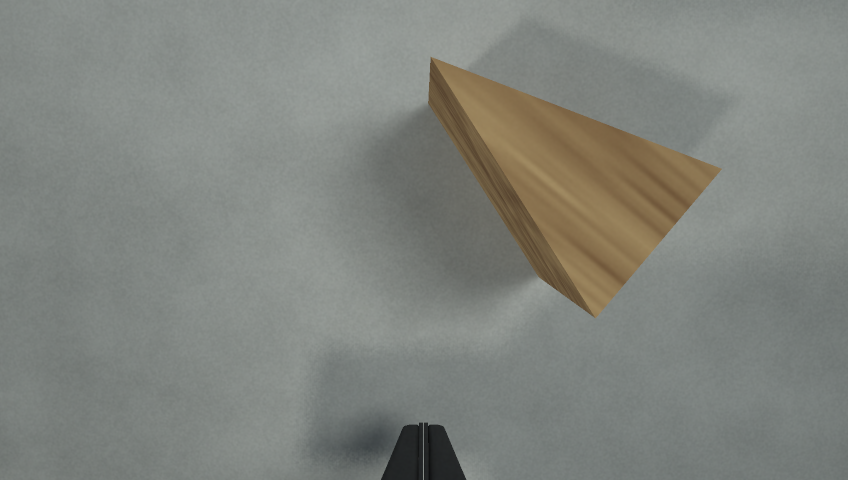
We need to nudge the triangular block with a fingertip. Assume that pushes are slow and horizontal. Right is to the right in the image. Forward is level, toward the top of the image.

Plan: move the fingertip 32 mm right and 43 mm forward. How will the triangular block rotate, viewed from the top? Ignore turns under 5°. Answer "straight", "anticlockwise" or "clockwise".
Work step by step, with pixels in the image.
The push goes from [423, 434] to [577, 236].
In the image, it goes mostly up.
The center of mass is at [551, 185]. Projected to the push's height, it's at [545, 185].
The push's line passes right of the center of mass.
Pushing up, right of the center of mass, turns it counterclockwise.
Answer: anticlockwise

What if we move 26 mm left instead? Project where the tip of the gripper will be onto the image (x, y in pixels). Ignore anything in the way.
[303, 434]

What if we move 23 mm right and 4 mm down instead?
[524, 426]

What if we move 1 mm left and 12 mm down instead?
[419, 412]

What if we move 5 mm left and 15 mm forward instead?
[401, 367]
